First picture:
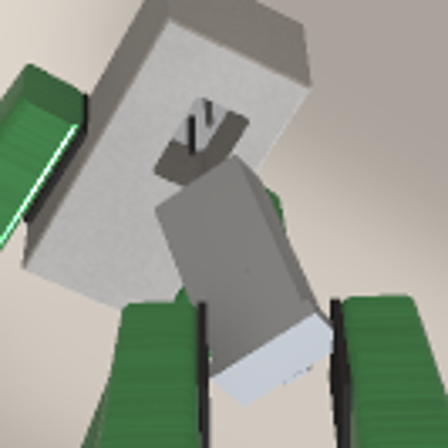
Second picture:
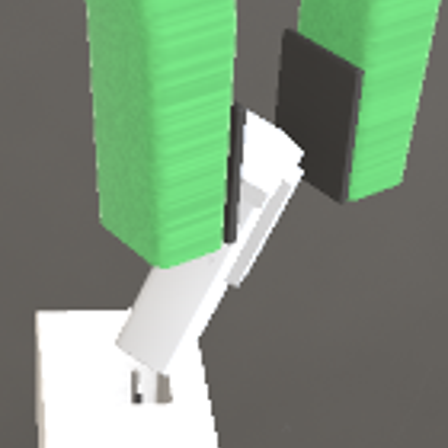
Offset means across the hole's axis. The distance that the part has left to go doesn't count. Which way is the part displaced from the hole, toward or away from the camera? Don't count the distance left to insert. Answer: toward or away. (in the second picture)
toward
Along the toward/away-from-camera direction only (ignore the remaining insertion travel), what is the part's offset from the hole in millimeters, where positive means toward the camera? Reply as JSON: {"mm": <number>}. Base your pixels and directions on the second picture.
{"mm": 2}
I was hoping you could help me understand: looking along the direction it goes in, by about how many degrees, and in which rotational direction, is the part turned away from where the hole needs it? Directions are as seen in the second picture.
28° clockwise
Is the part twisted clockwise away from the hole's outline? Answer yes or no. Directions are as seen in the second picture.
Yes
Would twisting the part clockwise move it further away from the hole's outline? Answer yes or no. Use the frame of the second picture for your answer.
Yes
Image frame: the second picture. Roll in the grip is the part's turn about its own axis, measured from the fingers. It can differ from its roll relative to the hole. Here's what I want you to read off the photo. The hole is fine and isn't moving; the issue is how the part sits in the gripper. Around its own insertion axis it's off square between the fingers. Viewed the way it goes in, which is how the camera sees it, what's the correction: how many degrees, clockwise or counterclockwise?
30 degrees clockwise
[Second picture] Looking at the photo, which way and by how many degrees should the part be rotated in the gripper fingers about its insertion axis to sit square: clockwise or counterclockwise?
clockwise, 30°
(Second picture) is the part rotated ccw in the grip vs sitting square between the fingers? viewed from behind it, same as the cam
yes
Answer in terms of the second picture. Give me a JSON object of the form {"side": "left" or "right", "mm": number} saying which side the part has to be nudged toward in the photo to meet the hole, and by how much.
{"side": "left", "mm": 2}
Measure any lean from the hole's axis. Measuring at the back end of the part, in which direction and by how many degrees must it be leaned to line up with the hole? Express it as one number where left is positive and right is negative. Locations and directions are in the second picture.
+21°
